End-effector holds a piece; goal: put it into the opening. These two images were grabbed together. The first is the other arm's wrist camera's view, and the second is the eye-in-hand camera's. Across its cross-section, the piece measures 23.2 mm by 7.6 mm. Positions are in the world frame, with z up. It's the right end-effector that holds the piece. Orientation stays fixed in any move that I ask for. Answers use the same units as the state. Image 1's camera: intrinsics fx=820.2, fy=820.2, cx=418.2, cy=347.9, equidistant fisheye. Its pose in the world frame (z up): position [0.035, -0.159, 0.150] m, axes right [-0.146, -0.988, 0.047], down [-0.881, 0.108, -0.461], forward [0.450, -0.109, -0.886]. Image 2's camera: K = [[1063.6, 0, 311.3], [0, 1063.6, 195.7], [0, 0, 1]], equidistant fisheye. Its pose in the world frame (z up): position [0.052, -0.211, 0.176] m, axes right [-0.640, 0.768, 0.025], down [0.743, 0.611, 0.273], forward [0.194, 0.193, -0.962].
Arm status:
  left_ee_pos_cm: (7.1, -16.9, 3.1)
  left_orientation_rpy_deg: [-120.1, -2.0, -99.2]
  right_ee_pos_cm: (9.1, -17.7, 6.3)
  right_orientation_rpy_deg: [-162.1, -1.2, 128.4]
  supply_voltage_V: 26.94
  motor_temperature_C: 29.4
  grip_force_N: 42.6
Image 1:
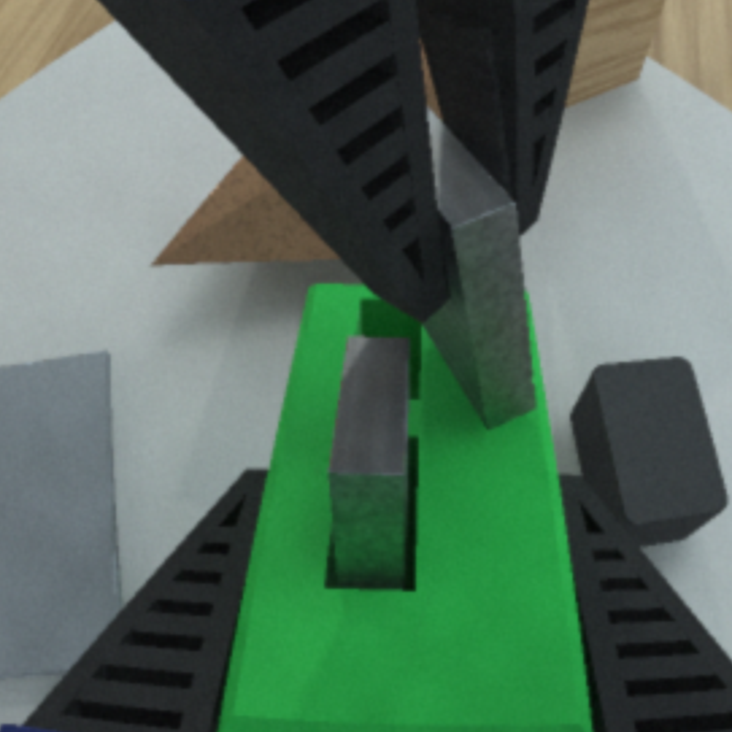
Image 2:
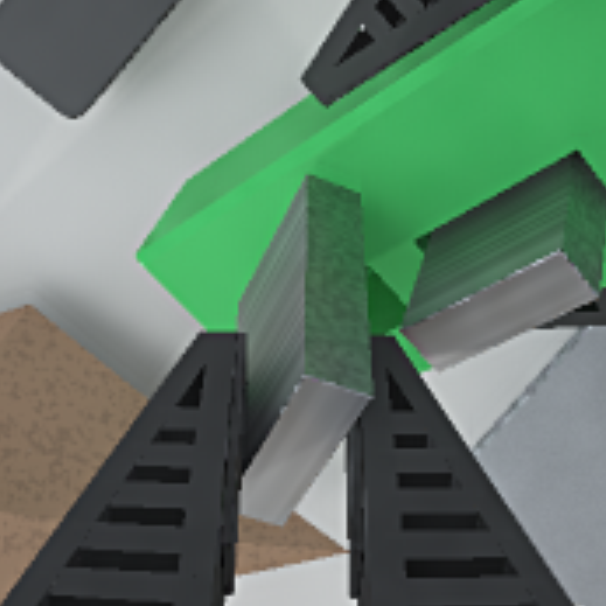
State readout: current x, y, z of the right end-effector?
(9.1, -17.7, 6.3)
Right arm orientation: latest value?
[-162.1, -1.2, 128.4]
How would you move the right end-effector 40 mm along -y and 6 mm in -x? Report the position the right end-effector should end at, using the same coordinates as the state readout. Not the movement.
(8.5, -21.7, 6.3)
